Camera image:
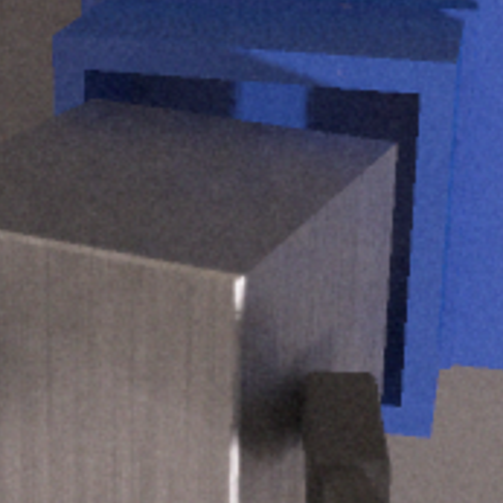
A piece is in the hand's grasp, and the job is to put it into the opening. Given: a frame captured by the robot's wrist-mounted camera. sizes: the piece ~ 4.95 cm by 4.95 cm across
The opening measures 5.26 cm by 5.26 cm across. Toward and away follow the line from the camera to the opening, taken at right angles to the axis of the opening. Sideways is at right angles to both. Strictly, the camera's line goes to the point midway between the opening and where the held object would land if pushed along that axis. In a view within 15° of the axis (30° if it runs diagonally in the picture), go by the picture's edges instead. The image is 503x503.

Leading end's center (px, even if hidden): (236, 271)
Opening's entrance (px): (245, 240)
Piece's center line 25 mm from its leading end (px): (164, 332)
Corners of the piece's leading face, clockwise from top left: (98, 101), (394, 145), (375, 444), (99, 381)
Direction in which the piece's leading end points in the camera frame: [0.38, -0.25, 0.89]
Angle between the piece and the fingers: 22.5°
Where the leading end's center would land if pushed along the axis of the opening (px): (244, 255)
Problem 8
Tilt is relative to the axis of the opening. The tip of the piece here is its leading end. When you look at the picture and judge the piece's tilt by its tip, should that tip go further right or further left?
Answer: The tip should go further left.
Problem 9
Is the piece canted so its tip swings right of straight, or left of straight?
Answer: Right
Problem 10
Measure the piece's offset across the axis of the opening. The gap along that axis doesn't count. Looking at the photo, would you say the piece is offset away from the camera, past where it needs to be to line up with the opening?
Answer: Yes
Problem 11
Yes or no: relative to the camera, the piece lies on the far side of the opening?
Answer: Yes
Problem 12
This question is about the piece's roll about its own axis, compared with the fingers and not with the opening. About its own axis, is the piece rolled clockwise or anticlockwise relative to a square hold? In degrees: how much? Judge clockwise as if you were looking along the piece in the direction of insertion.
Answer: 0.2° clockwise
